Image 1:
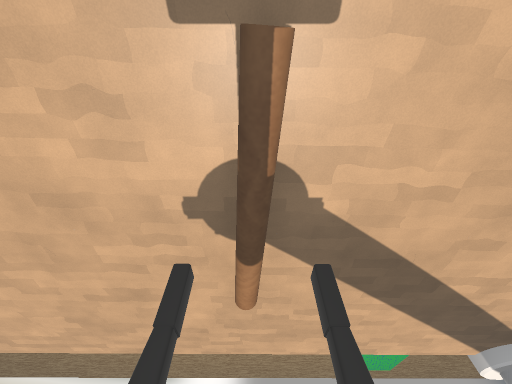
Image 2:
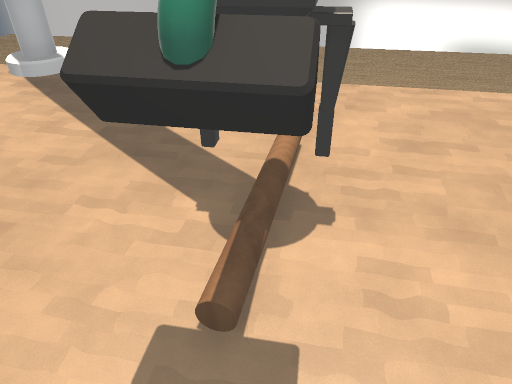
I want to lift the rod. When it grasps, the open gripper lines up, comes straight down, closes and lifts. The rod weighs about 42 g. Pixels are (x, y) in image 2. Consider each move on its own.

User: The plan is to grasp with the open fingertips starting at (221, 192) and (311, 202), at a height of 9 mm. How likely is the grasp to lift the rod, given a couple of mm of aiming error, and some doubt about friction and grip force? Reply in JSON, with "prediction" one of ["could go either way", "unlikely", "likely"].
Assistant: {"prediction": "likely"}

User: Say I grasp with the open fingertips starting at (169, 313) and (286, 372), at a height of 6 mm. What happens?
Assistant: A finger catches its edge, and pushes it aside.

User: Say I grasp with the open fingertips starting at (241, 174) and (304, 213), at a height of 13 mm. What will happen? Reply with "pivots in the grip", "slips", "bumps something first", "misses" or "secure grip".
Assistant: slips

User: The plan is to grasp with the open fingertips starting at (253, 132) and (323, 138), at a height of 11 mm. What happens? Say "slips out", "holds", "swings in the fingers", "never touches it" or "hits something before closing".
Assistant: holds

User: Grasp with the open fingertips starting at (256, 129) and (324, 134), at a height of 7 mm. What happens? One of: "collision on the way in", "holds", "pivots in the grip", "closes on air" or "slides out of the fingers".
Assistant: closes on air

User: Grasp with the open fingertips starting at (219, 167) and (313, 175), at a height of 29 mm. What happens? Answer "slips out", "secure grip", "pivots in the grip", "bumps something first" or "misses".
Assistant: misses
